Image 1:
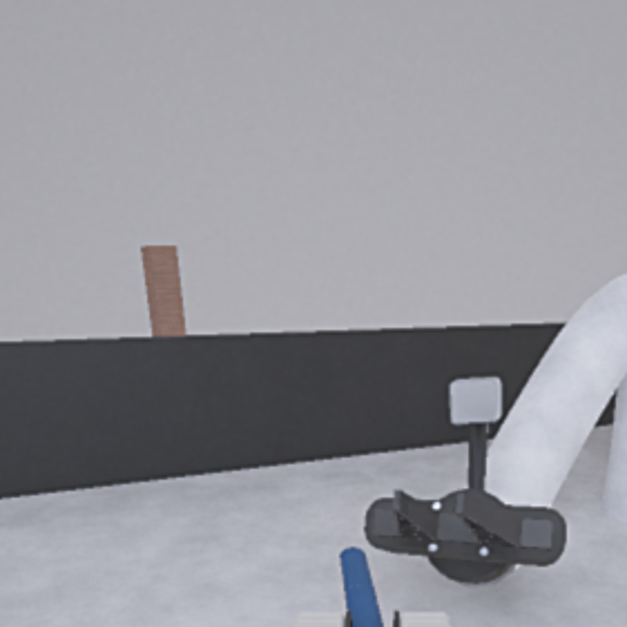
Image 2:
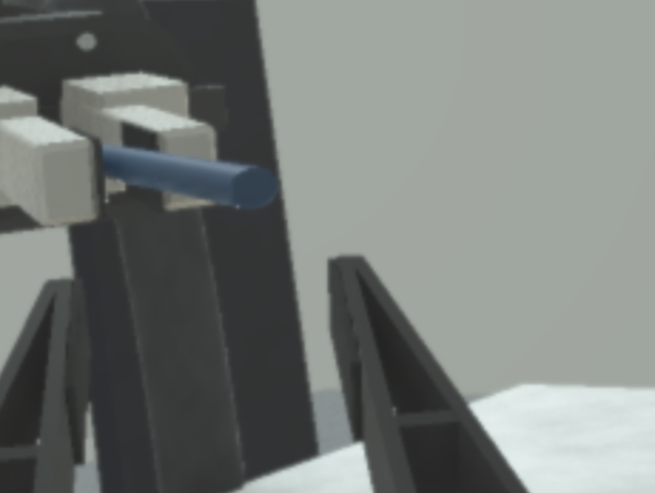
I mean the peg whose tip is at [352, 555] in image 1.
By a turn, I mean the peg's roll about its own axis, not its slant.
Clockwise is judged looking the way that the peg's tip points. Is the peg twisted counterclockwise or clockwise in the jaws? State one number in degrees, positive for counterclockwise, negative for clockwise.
-3.3
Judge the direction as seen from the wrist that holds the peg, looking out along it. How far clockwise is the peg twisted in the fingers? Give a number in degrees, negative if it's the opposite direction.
3.3
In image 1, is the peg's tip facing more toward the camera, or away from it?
Away
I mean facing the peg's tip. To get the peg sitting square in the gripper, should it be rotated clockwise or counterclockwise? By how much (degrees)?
3.3° clockwise
